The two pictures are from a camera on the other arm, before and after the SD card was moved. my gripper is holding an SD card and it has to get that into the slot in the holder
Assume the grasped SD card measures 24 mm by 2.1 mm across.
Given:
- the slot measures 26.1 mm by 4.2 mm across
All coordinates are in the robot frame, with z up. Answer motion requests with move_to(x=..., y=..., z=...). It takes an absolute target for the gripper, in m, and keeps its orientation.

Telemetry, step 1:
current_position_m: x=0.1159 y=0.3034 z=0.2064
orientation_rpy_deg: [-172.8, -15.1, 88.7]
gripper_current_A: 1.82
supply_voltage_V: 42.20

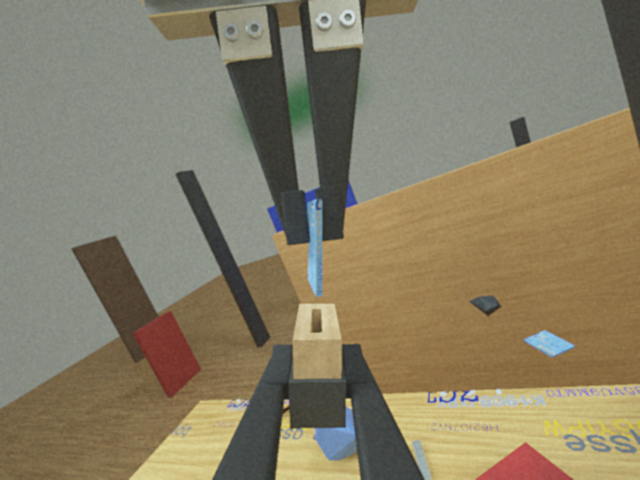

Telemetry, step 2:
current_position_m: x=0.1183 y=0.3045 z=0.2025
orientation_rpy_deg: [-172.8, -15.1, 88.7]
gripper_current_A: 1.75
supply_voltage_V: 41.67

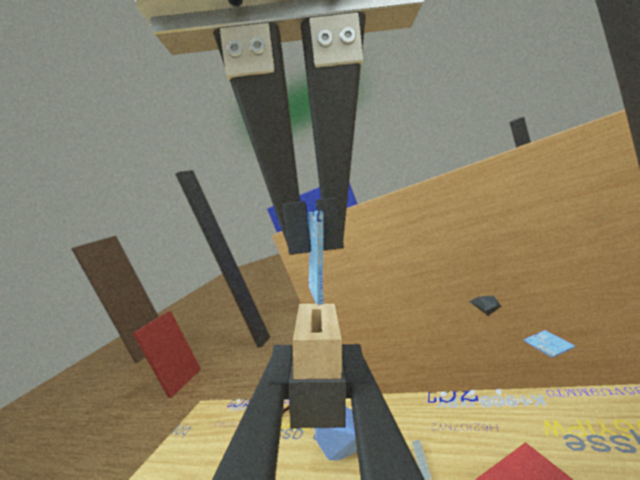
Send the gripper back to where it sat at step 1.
move_to(x=0.1159, y=0.3034, z=0.2064)

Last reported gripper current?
1.75 A

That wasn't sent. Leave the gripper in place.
move_to(x=0.1183, y=0.3045, z=0.2025)
